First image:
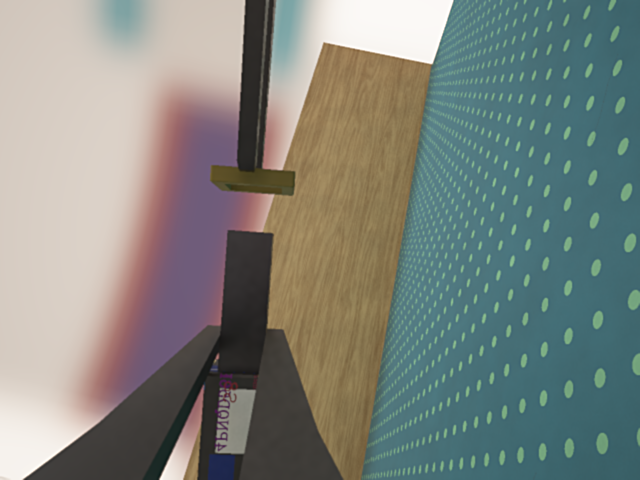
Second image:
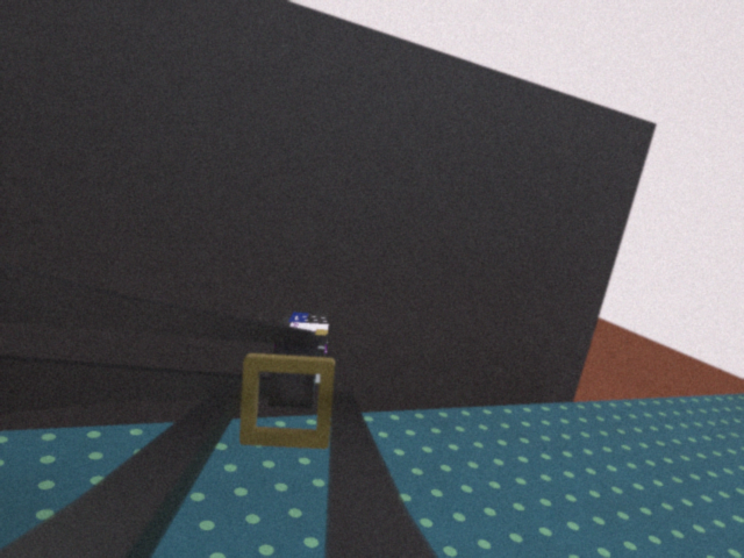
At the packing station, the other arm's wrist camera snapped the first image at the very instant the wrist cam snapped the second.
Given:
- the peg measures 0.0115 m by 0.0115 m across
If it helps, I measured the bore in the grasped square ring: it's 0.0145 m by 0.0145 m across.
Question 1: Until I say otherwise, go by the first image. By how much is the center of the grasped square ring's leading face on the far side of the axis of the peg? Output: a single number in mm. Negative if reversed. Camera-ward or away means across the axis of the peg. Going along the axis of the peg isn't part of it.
+0.1
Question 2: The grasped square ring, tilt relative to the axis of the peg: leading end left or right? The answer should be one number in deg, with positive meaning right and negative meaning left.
0
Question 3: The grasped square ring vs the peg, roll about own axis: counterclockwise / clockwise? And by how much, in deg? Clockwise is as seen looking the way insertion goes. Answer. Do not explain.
0 degrees
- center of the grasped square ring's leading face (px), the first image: [254, 189]
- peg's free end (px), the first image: [251, 232]
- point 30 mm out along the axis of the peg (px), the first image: [259, 121]
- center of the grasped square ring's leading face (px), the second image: [288, 398]
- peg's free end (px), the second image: [291, 386]
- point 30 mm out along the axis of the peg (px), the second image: [280, 422]
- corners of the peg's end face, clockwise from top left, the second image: [270, 363], [314, 365], [312, 408], [268, 406]
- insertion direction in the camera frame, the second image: [-0.07, -0.07, 1.00]
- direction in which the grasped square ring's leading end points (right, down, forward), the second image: [-0.06, -0.07, 1.00]
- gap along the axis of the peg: 11.6 mm
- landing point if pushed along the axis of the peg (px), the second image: [291, 386]
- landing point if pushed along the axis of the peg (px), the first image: [251, 232]
